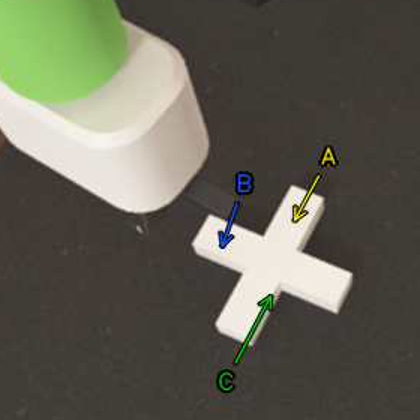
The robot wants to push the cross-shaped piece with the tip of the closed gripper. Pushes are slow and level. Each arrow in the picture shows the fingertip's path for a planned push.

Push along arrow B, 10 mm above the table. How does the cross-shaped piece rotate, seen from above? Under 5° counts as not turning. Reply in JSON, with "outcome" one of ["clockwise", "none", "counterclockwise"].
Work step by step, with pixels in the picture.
The push goes from (237, 202) to (222, 245).
In the picture, it goes mostly down.
The center of mass is at (272, 263).
The push's line passes left of the center of mass.
Pushing down, left of the center of mass, turns it counterclockwise.
Answer: {"outcome": "counterclockwise"}
